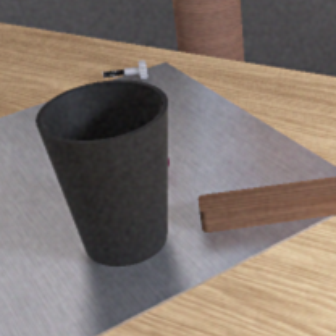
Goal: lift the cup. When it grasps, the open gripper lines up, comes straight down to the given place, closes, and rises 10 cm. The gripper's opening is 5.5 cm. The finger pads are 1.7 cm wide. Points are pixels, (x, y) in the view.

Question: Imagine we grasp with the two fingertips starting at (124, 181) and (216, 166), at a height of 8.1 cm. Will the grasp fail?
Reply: Yes
